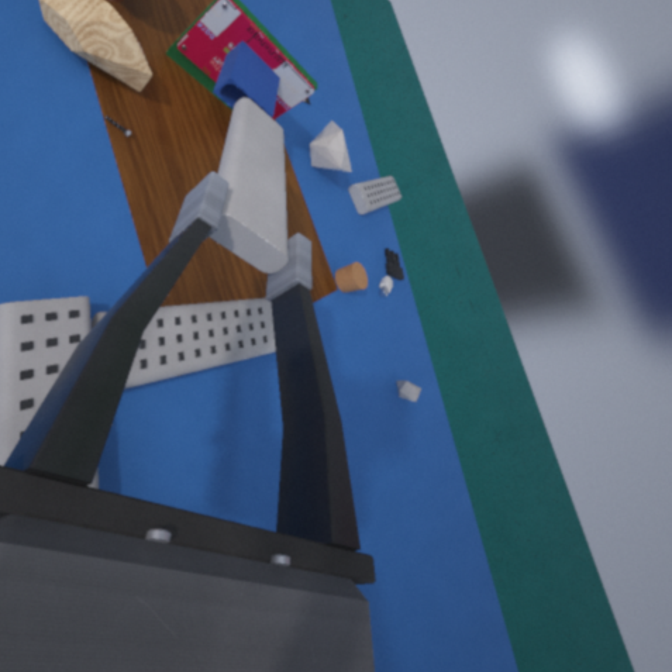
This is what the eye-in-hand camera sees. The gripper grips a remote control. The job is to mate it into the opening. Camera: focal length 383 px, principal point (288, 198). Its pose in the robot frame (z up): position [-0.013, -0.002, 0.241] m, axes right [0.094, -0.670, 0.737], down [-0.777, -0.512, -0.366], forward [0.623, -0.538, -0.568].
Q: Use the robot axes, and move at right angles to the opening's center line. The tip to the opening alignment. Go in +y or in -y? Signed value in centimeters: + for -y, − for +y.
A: -0.4

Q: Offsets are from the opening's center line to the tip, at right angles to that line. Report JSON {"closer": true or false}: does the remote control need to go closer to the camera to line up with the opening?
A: {"closer": false}

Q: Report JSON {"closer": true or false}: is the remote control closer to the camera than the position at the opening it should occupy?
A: {"closer": true}

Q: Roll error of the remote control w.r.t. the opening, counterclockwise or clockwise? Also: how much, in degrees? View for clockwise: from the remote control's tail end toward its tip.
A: Counterclockwise, 4 degrees

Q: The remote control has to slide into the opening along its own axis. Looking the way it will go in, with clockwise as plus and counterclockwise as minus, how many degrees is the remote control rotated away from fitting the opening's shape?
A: -4°

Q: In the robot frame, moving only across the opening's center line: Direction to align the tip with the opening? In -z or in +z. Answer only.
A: -z
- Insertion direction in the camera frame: [0.09, -0.78, 0.62]

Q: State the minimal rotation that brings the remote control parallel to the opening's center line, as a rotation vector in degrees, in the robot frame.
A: [0, -16, 8]
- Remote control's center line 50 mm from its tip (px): (256, 153)
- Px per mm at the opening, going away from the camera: 1.0
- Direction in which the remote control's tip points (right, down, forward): [-0.03, -0.57, 0.82]
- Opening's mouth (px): (243, 104)

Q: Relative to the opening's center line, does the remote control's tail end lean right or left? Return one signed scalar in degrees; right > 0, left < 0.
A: 2

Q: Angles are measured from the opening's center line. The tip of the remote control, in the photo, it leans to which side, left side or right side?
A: left

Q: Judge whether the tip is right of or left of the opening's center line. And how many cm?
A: Right, 1.4 cm

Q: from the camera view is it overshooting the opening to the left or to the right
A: to the right

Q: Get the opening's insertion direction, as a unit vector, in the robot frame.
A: [1.00, 0.00, 0.00]

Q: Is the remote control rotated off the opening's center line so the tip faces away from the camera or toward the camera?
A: Away
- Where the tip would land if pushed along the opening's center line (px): (264, 94)
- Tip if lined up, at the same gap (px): (236, 130)
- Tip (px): (259, 120)
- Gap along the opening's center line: 3.1 cm

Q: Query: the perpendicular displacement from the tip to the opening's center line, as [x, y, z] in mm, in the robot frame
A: [0.0, 3.9, -20.0]
